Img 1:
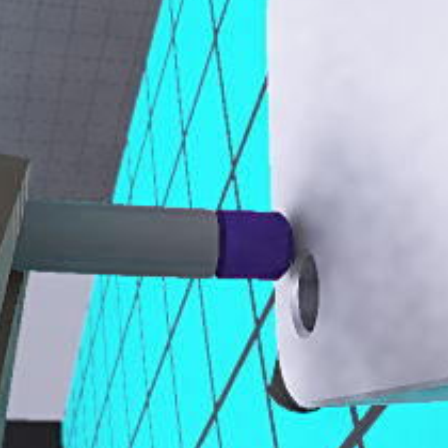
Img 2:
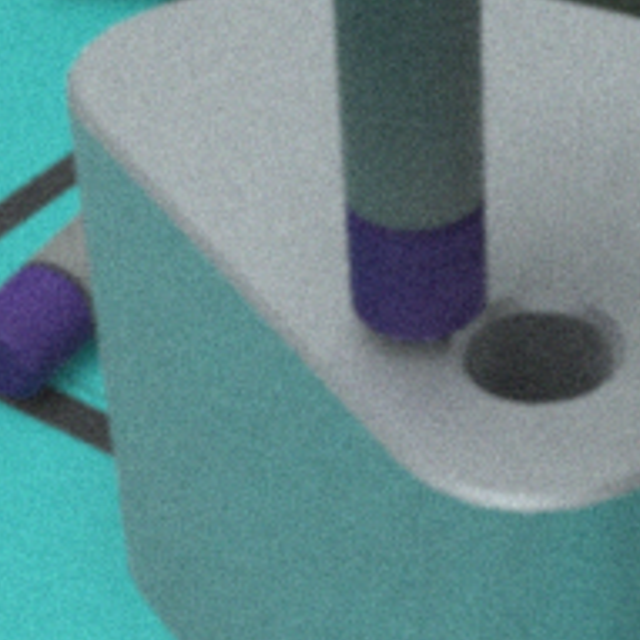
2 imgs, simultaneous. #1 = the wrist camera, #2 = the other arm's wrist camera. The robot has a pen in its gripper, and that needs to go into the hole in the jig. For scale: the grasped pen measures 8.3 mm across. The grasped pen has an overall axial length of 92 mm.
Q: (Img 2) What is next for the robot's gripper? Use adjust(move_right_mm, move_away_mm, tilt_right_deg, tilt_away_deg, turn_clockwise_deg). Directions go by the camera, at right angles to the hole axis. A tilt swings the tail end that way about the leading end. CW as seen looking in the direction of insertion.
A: adjust(7.1, -3.2, 0, 0, 0)
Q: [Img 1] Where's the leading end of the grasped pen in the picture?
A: [285, 246]
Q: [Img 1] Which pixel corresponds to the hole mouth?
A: [303, 293]
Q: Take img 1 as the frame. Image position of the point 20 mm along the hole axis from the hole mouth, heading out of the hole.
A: [130, 289]
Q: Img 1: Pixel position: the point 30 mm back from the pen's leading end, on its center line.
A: [33, 234]
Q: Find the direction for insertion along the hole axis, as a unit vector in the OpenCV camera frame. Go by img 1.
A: [0.93, 0.10, 0.35]
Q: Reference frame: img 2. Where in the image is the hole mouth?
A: [538, 347]
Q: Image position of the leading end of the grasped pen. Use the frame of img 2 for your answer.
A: [419, 309]
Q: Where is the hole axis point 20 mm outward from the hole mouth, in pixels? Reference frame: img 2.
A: [536, 68]
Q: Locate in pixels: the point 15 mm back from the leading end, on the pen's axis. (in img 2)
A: [411, 104]
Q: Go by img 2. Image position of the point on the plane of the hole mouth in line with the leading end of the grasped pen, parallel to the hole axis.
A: [419, 317]
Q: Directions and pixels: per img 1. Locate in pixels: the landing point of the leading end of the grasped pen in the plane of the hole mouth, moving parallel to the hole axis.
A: [290, 246]
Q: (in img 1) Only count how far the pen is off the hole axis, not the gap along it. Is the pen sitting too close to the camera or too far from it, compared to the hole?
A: Too far
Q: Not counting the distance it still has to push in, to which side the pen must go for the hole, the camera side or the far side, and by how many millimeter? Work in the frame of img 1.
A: To the camera side, 5.5 mm.
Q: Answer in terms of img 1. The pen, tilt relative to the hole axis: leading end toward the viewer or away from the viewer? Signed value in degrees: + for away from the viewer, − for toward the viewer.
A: 0.0
